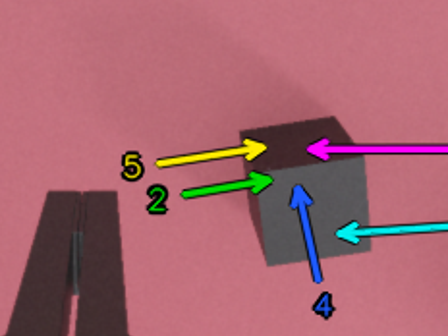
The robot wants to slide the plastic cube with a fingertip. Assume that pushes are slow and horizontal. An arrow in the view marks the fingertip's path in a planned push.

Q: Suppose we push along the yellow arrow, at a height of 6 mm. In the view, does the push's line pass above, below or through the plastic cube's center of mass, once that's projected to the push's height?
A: Above it

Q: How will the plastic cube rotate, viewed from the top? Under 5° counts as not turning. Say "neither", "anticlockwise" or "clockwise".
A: clockwise
